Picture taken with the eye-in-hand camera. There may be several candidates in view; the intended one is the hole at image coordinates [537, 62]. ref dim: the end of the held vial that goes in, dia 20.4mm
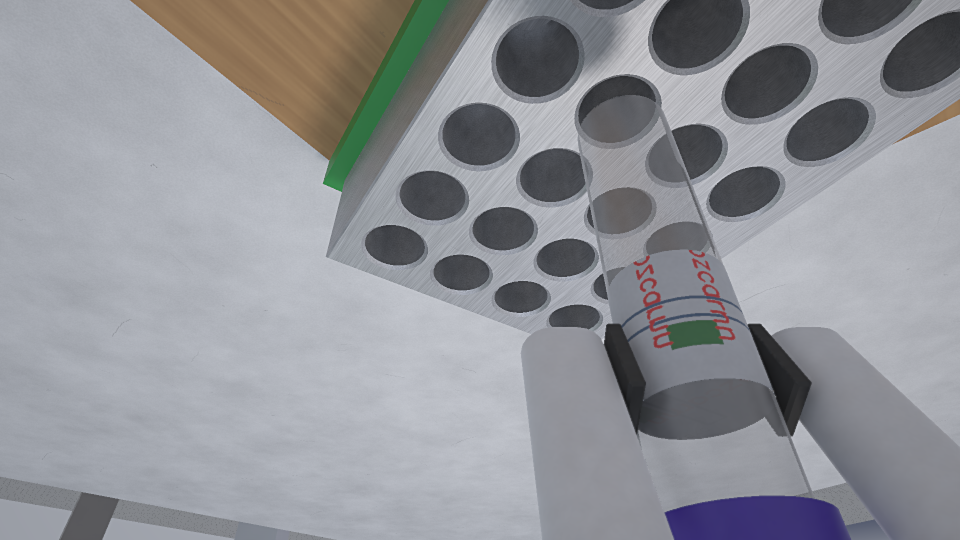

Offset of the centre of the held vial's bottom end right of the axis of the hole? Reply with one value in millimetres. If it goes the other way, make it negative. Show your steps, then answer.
Leading end at (620, 131), hole at (537, 62)
Gap along the axis ≈ 30.2 mm
Pushed straight in, it lands at (601, 65)
Its miss has a component of 62.4 px right
Scale that way ≈ 3.81 px/mm
Offset = 62.4 / 3.81 = 16.4 mm
=> 16.4
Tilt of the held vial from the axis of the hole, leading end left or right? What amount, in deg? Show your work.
Leading end at (620, 131)
50 mm back along its center line: (669, 302)
If it were straight, that would be at (669, 302)
The difference has a component of 0.0 px left
At about 6.04 px/mm, that's 0.0 / 6.04 = 0.0 mm
Its back end leans asin(0.0 / 50) = 0° that way
=> 0°
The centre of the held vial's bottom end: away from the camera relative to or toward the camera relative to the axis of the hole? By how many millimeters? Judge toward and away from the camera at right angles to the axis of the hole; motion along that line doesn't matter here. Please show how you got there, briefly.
Leading end at (620, 131), hole at (537, 62)
Gap along the axis ≈ 30.2 mm
Pushed straight in, it lands at (601, 65)
Its miss has a component of 21.0 px away from the camera
Scale that way ≈ 3.38 px/mm
Offset = 21.0 / 3.38 = 6.2 mm
=> Away, 6.2 mm
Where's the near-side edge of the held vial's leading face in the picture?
(615, 98)
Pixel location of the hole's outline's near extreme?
(527, 23)
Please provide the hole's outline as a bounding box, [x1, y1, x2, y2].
[496, 21, 579, 99]
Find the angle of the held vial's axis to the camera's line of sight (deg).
38°
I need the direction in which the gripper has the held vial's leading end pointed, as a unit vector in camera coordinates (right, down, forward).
[0.00, -0.76, 0.65]
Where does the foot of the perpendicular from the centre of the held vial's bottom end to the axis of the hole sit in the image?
(546, 128)
